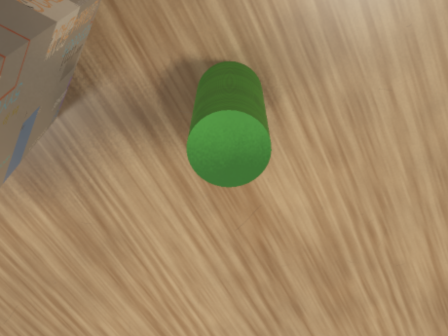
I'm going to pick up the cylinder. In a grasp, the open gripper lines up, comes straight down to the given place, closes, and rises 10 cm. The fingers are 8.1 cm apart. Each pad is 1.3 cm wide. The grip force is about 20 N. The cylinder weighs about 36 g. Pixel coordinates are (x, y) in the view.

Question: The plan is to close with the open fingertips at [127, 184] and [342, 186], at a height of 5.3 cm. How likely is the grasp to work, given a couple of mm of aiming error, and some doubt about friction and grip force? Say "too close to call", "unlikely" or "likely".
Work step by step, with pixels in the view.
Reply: Way in: clear.
The fingers overlap it by 0.5 cm from their tips.
They meet a corner or a slope.
That's too steep for friction to hold.
Answer: unlikely
